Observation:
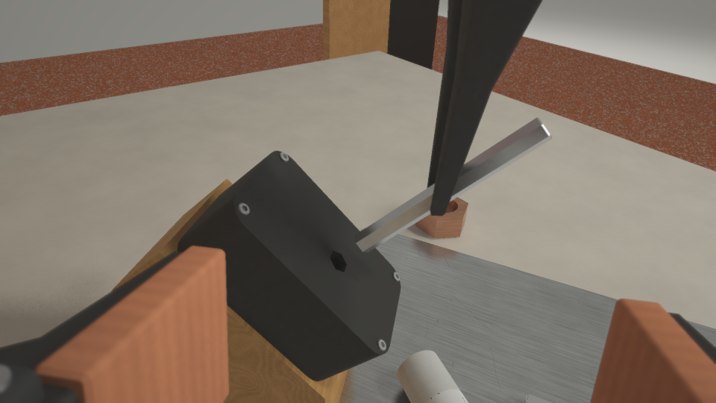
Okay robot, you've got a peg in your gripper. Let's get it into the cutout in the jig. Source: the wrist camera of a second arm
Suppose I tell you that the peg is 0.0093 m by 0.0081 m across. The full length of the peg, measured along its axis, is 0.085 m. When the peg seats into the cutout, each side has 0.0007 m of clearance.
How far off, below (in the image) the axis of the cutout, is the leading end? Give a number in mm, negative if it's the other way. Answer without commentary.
-1.5
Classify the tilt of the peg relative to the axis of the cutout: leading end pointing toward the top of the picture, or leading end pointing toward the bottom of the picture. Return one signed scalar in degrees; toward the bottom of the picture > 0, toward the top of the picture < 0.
1
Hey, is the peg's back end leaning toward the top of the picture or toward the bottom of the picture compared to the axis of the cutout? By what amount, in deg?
Up, 1°
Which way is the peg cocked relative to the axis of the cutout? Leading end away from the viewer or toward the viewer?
Toward
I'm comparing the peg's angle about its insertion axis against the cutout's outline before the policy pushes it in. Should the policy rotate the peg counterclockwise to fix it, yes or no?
No.
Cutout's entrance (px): (338, 261)
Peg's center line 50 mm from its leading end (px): (460, 181)
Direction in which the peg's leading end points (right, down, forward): [-0.75, 0.51, 0.42]
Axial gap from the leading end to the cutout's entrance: 14.8 mm
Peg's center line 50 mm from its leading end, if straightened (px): (459, 185)
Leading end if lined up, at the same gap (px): (363, 246)
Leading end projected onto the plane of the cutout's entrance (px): (336, 258)
